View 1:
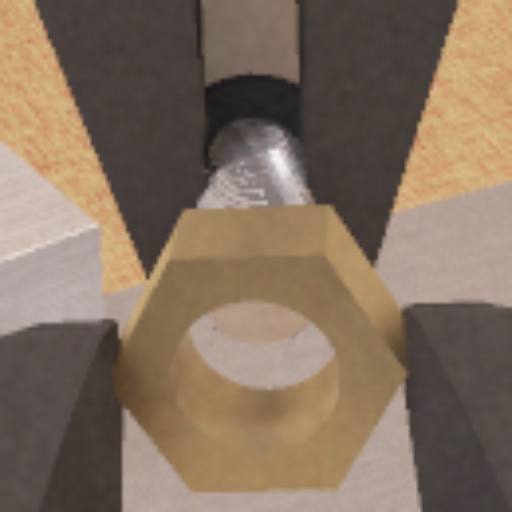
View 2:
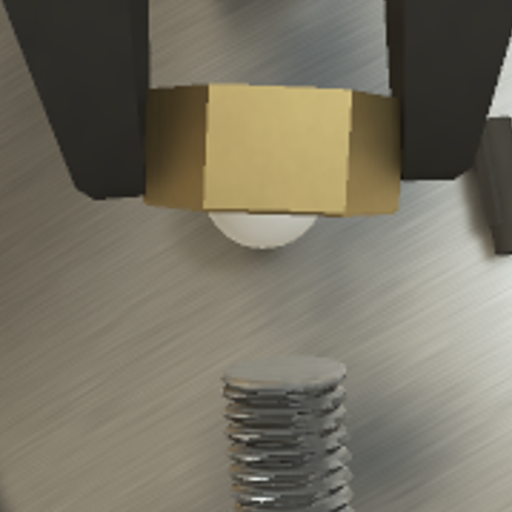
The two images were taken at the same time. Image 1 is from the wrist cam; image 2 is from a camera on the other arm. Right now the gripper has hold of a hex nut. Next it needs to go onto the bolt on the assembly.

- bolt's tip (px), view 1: (259, 288)
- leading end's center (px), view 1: (265, 319)
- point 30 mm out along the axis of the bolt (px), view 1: (270, 497)
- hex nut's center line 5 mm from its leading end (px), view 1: (259, 353)
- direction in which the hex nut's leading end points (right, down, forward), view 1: [0.00, -0.44, 0.90]
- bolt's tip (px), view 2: (283, 367)
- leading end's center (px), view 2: (271, 208)
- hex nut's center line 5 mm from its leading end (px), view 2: (274, 140)
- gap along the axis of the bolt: 12 mm
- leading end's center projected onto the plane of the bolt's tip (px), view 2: (280, 376)
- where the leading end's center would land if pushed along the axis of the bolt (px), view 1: (261, 248)
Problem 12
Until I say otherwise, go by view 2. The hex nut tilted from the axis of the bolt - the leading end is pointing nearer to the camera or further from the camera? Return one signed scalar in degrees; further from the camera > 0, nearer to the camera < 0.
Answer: -1
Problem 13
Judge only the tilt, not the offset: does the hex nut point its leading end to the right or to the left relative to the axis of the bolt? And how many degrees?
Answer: 5° left
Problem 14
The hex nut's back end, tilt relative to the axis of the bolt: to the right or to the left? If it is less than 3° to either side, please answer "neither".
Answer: right
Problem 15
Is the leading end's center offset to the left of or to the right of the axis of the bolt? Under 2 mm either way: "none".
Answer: none
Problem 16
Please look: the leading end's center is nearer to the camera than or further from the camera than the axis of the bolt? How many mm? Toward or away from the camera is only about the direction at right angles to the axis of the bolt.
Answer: 3 mm nearer
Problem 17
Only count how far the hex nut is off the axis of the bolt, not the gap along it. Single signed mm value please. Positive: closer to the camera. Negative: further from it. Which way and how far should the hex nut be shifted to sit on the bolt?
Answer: -3
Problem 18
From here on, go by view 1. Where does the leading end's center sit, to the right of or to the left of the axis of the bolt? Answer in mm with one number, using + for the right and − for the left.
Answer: 0
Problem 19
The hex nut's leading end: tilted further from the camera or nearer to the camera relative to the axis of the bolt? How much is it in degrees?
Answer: 1° nearer
